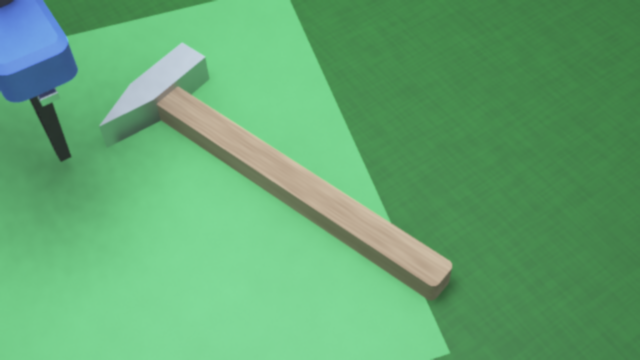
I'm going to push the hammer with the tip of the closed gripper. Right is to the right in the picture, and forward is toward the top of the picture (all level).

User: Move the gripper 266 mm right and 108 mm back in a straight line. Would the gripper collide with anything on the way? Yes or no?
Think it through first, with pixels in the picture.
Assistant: Path of the gripper's tip: (63, 154) to (447, 281)
Height above the table: 14 mm to 14 mm
After 229 mm, a finger hits the hammer at (361, 240).
Answer: Yes
